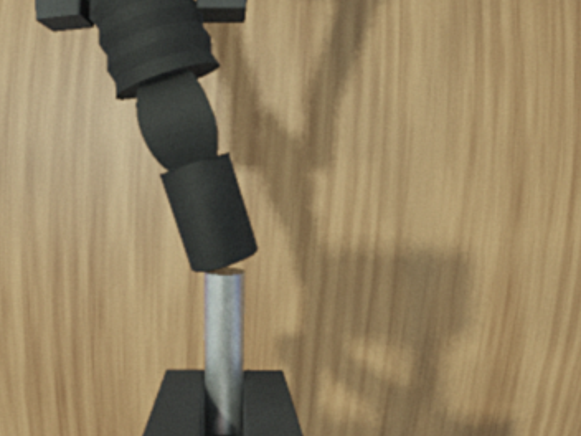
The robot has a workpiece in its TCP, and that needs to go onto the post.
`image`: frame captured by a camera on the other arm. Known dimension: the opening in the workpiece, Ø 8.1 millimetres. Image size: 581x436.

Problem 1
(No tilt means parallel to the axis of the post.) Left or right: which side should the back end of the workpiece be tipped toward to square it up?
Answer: Right
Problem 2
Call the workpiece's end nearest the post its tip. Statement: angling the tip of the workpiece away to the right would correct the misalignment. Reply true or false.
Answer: false
